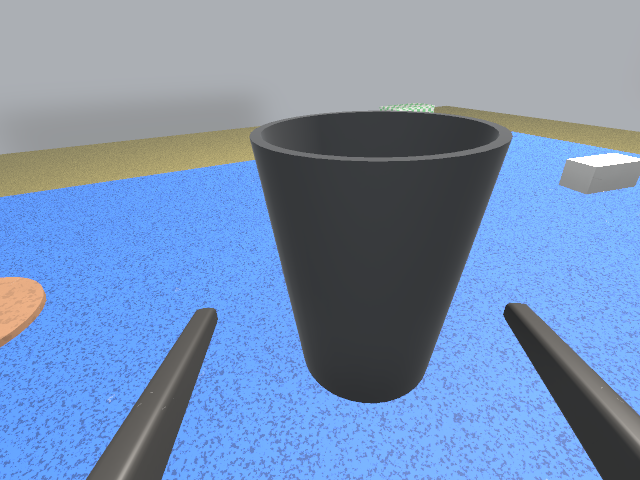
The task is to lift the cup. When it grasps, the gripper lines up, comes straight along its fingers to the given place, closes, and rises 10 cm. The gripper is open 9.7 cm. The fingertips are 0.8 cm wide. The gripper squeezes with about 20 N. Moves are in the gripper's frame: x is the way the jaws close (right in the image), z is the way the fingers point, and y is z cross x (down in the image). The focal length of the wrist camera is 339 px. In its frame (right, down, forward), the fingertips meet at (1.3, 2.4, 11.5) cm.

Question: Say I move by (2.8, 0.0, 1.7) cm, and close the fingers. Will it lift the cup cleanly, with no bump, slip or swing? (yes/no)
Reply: no
